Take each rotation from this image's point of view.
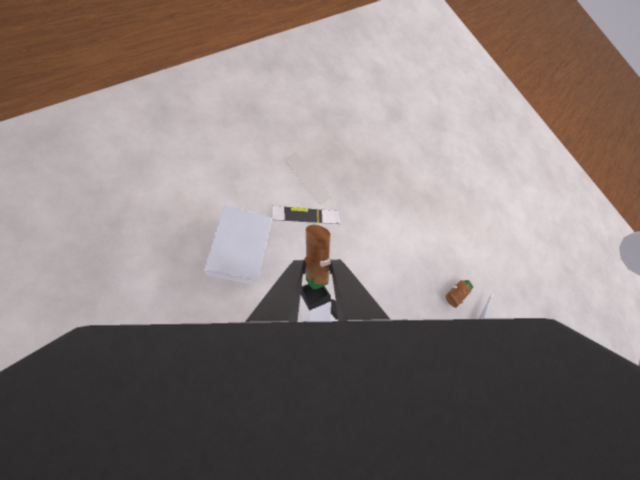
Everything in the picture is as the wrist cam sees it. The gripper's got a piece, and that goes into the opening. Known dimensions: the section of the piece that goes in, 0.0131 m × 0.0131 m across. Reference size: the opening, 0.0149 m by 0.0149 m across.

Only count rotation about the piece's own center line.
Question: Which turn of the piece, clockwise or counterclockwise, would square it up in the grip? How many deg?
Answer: 29 degrees clockwise
